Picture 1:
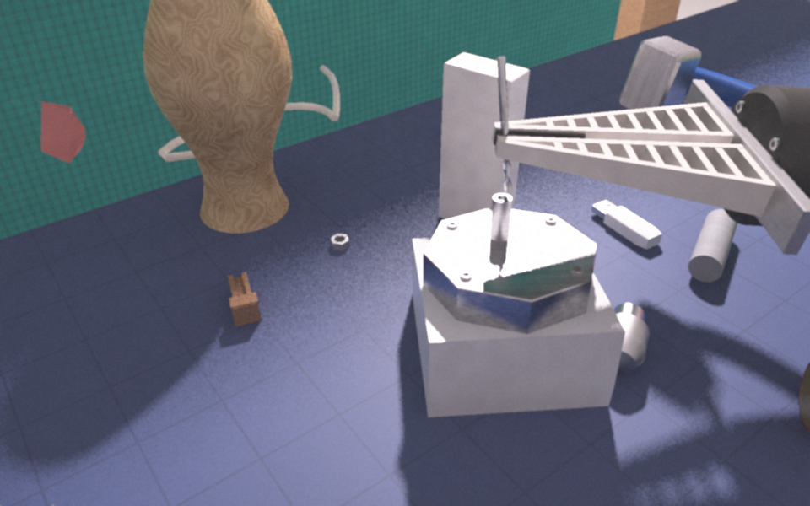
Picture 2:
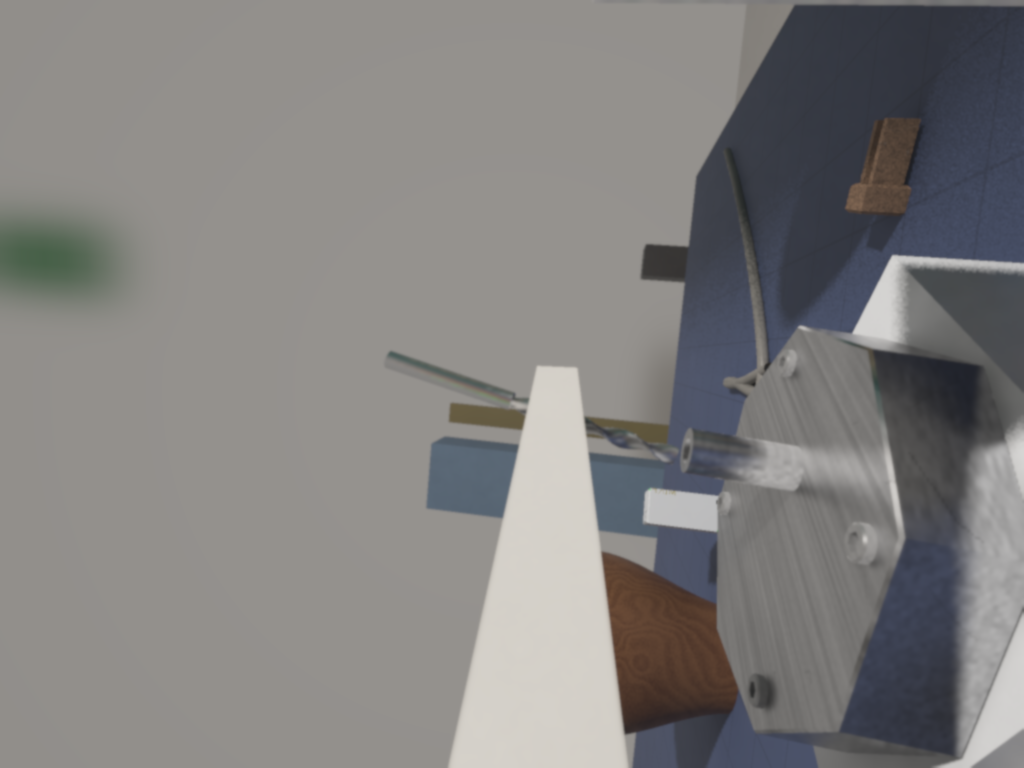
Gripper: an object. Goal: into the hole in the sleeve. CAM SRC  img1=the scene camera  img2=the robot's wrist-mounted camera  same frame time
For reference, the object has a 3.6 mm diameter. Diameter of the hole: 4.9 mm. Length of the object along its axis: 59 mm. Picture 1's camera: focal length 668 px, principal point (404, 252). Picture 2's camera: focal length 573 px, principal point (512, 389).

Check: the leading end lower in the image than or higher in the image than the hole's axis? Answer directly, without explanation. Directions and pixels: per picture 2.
lower
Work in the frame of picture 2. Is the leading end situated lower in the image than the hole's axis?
yes
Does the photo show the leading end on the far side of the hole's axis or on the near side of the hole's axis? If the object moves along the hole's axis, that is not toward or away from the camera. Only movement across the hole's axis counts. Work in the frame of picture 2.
near side
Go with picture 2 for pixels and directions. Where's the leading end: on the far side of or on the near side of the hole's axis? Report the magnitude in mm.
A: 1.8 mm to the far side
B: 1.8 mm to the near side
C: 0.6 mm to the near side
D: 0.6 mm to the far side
B
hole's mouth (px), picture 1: (502, 197)
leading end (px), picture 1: (508, 193)
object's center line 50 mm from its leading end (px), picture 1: (502, 78)
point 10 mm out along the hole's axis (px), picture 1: (504, 177)
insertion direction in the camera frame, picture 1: [0.01, 0.84, 0.54]
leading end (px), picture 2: (675, 456)
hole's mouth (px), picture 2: (686, 450)
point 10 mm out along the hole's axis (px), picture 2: (634, 441)
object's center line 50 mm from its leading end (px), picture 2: (427, 372)
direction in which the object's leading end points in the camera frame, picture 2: [0.94, 0.32, -0.09]
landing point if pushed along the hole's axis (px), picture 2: (687, 458)
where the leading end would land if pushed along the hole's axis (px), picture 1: (507, 197)
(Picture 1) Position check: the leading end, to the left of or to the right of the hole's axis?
right
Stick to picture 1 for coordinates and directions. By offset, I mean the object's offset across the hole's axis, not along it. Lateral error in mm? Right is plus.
2.3 mm
